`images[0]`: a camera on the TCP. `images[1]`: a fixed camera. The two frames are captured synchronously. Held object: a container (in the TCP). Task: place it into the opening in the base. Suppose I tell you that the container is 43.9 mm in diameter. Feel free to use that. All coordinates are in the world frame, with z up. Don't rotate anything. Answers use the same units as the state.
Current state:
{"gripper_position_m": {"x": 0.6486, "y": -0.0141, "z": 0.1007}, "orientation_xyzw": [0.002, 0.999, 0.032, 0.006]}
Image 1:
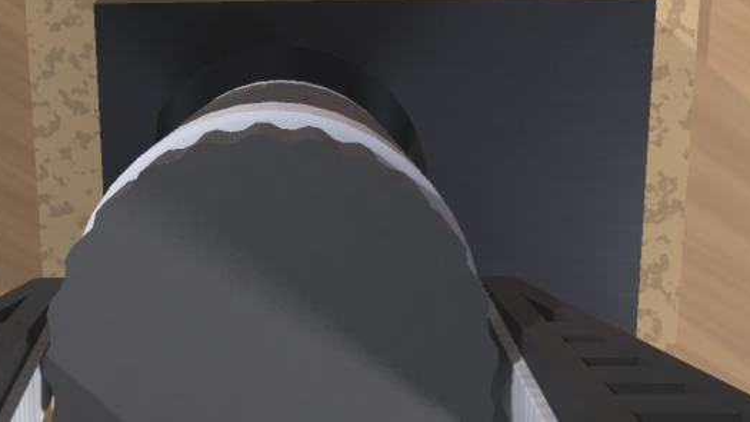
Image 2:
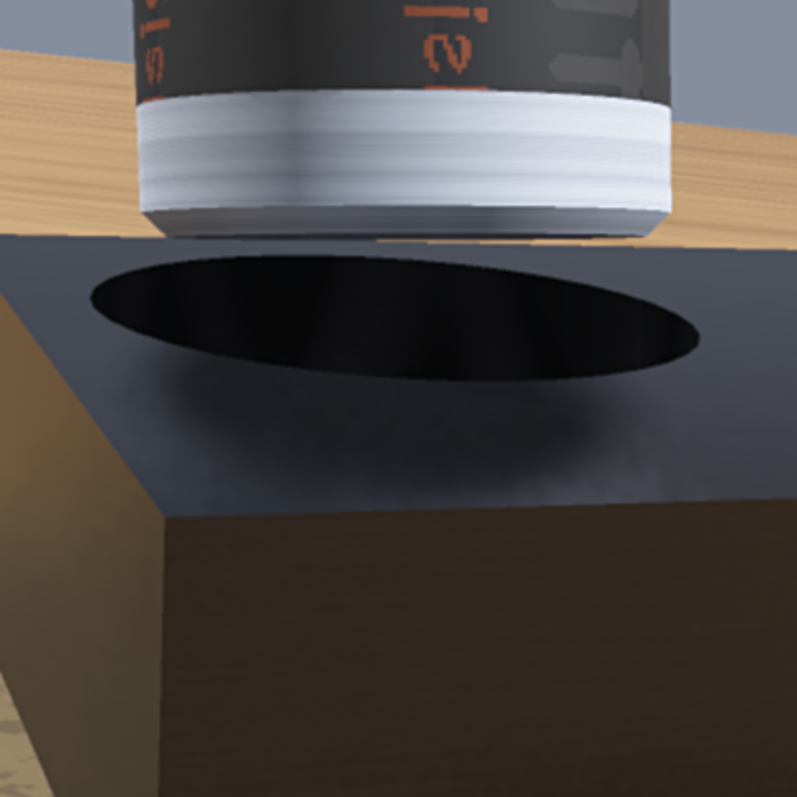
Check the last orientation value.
[0.002, 0.999, 0.032, 0.006]
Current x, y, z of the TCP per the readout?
{"x": 0.6486, "y": -0.0141, "z": 0.1007}
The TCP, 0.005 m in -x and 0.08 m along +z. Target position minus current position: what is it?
{"x": -0.0050, "y": 0.0000, "z": 0.0800}
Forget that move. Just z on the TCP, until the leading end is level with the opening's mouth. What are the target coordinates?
{"x": 0.6486, "y": -0.0141, "z": 0.0941}
